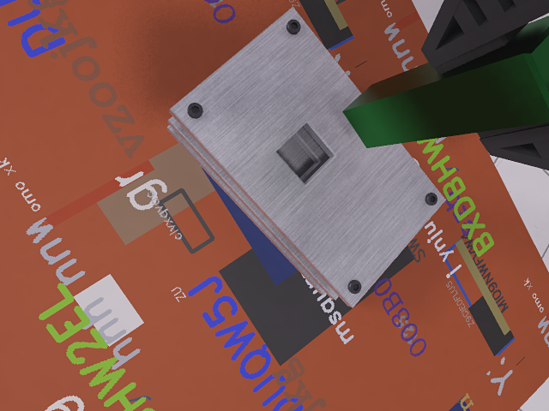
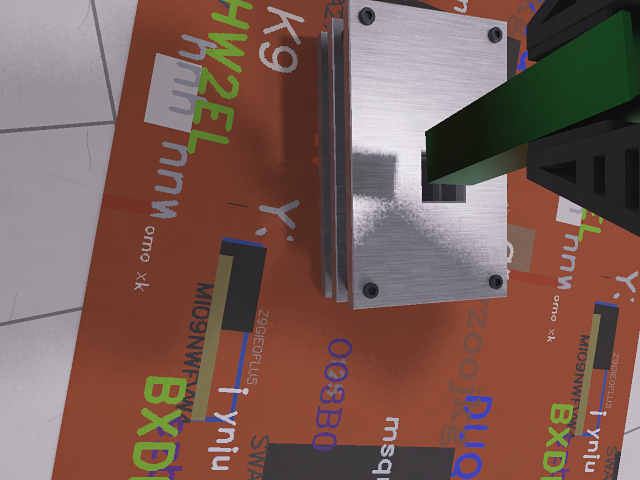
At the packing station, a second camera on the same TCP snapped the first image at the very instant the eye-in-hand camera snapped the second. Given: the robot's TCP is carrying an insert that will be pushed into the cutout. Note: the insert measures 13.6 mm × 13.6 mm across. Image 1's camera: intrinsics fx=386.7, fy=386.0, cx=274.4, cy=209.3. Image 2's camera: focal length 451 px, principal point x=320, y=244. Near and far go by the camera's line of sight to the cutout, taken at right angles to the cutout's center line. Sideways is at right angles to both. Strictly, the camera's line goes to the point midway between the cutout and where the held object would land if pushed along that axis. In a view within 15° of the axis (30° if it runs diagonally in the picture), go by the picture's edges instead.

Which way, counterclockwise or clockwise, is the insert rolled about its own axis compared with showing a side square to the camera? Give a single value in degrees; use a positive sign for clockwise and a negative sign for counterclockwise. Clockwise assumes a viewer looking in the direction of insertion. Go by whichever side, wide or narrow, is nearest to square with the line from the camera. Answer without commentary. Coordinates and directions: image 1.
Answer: -24.3
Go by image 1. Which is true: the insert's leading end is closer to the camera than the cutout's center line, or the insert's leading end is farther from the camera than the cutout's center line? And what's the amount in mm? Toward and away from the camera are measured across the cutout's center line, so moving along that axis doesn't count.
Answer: farther, 13.6 mm
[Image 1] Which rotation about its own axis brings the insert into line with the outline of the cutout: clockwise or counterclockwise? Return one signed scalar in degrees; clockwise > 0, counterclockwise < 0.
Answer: -1.7
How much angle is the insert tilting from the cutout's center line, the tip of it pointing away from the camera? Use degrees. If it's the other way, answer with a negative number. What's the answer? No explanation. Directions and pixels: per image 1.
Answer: -2.6
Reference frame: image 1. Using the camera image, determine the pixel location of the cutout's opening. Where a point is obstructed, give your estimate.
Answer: x=306, y=153
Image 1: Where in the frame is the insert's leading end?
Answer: x=368, y=116
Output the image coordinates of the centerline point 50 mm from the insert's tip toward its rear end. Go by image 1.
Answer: x=532, y=72
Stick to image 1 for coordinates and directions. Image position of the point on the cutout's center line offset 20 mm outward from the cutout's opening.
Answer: x=332, y=142
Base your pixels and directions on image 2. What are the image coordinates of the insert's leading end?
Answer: x=447, y=159
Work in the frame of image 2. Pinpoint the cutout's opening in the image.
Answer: x=444, y=176
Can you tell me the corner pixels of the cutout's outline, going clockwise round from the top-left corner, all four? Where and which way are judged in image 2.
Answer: x=422, y=151, x=464, y=152, x=464, y=200, x=423, y=200
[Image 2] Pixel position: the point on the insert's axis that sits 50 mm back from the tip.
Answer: x=628, y=75
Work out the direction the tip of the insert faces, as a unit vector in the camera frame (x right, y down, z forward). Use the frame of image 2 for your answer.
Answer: [-0.31, 0.09, 0.95]
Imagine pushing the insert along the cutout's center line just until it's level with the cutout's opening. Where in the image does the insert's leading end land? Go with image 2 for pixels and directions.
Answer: x=406, y=169
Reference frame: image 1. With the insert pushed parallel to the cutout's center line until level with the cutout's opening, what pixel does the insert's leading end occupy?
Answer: x=335, y=132
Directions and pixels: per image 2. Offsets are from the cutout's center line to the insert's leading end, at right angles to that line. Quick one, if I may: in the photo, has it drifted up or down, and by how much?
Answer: Up, 4.5 mm
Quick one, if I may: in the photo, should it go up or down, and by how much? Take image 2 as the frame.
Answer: Down, 4.5 mm
